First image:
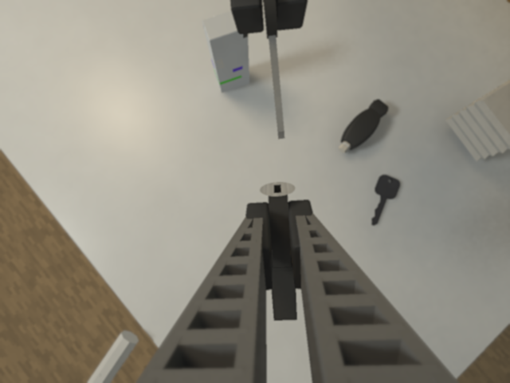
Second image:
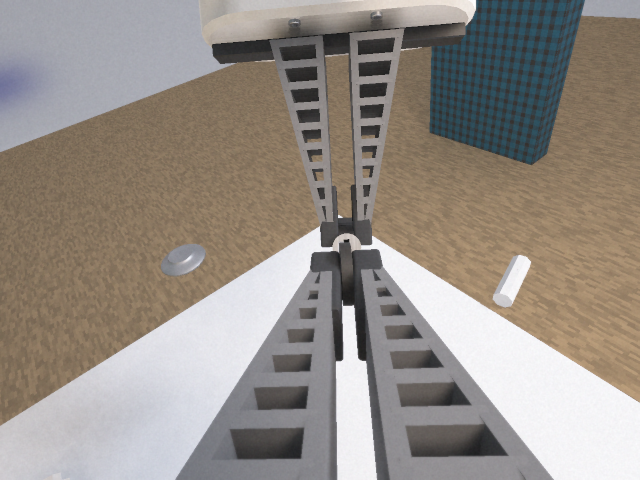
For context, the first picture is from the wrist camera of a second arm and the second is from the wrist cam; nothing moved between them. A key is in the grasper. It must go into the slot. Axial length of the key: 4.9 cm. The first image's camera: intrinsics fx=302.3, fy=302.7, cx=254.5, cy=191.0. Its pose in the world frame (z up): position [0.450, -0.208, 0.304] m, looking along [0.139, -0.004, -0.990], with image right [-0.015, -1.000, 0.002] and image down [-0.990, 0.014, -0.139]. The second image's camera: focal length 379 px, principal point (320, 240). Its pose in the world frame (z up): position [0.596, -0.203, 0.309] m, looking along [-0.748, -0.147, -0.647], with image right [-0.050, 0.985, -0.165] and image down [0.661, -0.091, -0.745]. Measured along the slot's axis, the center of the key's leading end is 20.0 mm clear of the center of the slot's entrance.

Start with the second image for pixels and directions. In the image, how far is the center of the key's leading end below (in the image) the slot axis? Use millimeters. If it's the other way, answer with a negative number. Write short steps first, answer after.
Tip at (341, 249), slot at (346, 247)
Gap along the axis ≈ 20.0 mm
Pushed straight in, it lands at (341, 240)
Its miss has a component of 6.9 px toward the top of the picture
Scale that way ≈ 2.14 px/mm
Offset = 6.9 / 2.14 = 3.2 mm
Answer: -3.2
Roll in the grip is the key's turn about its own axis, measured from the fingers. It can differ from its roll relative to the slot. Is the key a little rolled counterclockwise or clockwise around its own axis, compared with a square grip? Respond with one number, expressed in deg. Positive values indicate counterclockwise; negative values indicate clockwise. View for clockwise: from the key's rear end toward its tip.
0
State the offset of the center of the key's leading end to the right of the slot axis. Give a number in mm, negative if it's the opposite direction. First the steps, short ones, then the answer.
Tip at (341, 249), slot at (346, 247)
Gap along the axis ≈ 20.0 mm
Pushed straight in, it lands at (341, 240)
Its miss has a component of 5.6 px left
Scale that way ≈ 2.18 px/mm
Offset = 5.6 / 2.18 = 2.6 mm
Answer: -2.6
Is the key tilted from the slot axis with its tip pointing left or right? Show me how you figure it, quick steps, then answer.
Tip at (341, 249)
30 mm back along its center line: (344, 266)
If it were straight, that would be at (341, 266)
The difference has a component of 3.6 px right
At about 3.05 px/mm, that's 3.6 / 3.05 = 1.2 mm
Its rear end leans asin(1.2 / 30) = 2° that way, so its tip points left
Answer: left
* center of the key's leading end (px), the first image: (281, 138)
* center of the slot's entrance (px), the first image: (277, 188)
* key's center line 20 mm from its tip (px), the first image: (275, 75)
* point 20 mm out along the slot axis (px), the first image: (274, 136)
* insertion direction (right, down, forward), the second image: [0.06, -0.17, 0.98]
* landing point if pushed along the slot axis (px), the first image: (284, 192)
